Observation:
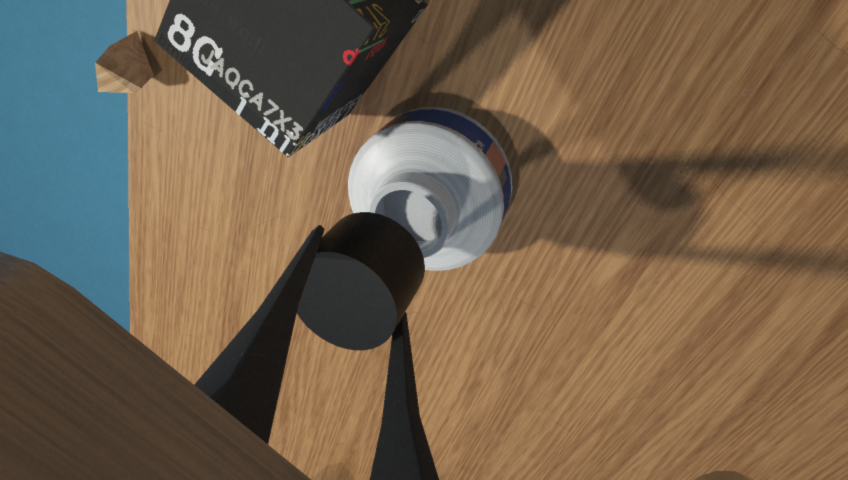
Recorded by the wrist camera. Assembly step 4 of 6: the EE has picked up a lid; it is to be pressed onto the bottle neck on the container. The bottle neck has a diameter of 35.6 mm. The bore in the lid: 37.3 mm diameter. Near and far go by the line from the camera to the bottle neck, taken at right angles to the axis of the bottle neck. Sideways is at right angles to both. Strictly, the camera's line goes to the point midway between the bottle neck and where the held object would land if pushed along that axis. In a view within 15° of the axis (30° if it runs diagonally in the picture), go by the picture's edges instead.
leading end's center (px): (375,258)
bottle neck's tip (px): (407,222)
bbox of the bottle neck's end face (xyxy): [369, 184, 447, 258]
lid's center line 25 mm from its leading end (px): (347,295)
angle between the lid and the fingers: 22°
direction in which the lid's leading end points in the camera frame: [0.32, -0.48, 0.82]
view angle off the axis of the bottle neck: 35°
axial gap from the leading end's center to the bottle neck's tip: 22.8 mm
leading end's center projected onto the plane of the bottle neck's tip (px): (396,230)
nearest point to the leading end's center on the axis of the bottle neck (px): (387,250)

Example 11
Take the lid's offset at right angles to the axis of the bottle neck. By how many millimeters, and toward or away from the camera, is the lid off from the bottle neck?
6.8 mm away from the camera.

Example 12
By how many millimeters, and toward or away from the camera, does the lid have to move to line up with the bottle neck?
6.8 mm toward the camera.

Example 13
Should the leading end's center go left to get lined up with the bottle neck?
no

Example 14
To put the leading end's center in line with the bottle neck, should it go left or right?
right

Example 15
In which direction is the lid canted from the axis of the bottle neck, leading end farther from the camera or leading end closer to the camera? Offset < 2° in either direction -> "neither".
neither

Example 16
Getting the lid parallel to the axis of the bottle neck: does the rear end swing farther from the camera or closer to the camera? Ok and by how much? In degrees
0°
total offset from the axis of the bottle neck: 7.0 mm
